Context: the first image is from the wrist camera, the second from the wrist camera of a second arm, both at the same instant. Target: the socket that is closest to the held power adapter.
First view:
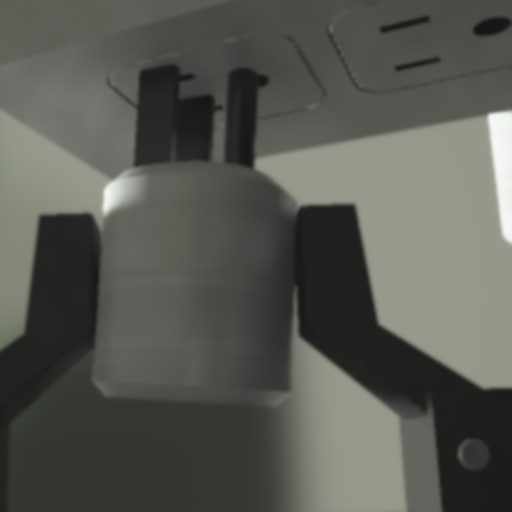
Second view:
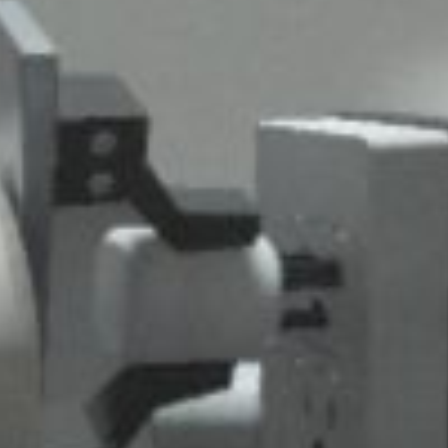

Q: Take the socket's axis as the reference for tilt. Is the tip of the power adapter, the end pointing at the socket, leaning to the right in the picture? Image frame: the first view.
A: Yes
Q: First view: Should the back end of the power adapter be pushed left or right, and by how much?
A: Right, 5°
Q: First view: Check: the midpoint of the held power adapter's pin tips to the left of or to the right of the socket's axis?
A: Left
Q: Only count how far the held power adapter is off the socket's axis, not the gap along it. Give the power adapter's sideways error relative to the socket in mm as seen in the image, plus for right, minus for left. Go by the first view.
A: -2 mm
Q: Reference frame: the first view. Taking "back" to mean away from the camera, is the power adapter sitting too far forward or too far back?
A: too far forward
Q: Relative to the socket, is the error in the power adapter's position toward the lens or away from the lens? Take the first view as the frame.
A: Toward the lens
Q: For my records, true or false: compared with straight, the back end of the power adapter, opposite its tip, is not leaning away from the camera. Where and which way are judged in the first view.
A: False
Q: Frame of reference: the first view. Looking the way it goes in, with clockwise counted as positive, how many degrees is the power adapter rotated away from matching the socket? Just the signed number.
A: -3
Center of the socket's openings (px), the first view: (219, 89)
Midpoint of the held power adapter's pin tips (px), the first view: (208, 78)
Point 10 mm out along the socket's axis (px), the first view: (221, 146)
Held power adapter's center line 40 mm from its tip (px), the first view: (195, 334)
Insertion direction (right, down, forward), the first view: [-0.02, -0.98, 0.21]
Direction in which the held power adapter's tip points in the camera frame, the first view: [0.06, -0.99, 0.13]
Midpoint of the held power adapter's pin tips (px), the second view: (327, 293)
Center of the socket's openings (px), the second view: (317, 284)
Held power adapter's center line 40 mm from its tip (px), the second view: (158, 295)
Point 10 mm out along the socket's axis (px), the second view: (279, 289)
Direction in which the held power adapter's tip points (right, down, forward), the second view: [0.85, -0.02, 0.52]
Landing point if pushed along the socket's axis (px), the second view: (331, 293)
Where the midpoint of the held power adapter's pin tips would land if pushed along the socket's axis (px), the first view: (207, 71)
